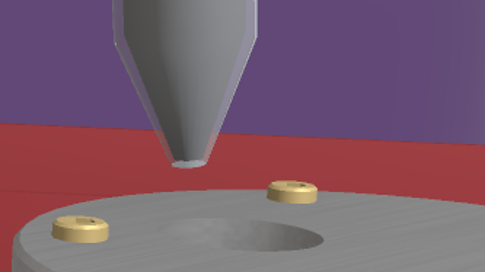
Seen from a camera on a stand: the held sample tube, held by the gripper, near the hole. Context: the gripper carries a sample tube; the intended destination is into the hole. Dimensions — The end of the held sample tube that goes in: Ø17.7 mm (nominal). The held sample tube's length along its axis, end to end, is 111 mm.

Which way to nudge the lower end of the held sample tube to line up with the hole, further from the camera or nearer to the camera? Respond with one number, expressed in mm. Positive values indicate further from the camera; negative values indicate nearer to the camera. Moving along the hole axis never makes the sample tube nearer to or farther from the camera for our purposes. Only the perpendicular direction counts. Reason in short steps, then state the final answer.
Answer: Tip at (188, 163), hole at (239, 233)
Gap along the axis ≈ 5.4 mm
Pushed straight in, it lands at (185, 205)
Its miss has a component of 24.5 px further from the camera
Scale that way ≈ 1.49 px/mm
Offset = 24.5 / 1.49 = 16.4 mm
Final answer: -16.4
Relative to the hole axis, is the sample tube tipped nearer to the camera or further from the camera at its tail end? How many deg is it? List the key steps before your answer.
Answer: If it were straight, the sample tube would be seen about 81° from end-on
It's seen about 77° from end-on
Its tail end leans 81 - 77 = 4° nearer to the camera, so its tip points further from the camera
Final answer: nearer, 4°
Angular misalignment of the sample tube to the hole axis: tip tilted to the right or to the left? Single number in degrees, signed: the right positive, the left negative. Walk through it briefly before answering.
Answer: Tip at (188, 163)
10 mm back along its center line: (186, 85)
If it were straight, that would be at (194, 85)
The difference has a component of 8.0 px to the left
At about 8.03 px/mm, that's 8.0 / 8.03 = 1.0 mm
Its tail end leans asin(1.0 / 10) = 6° that way, so its tip points to the right
Final answer: 6
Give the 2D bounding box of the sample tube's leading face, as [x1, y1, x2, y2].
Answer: [171, 160, 206, 167]
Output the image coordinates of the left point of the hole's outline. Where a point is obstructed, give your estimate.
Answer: (157, 228)
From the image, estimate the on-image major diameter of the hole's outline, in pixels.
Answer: 167 px
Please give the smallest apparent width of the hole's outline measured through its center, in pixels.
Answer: 31 px
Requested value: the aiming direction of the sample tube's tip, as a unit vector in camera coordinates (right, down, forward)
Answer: [0.07, 0.94, 0.33]
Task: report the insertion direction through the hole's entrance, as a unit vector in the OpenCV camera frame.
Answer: [-0.04, 0.96, 0.28]
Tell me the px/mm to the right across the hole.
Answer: 8.5
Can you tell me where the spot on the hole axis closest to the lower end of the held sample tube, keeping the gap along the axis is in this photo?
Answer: (243, 189)
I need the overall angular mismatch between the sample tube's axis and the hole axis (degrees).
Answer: 7°
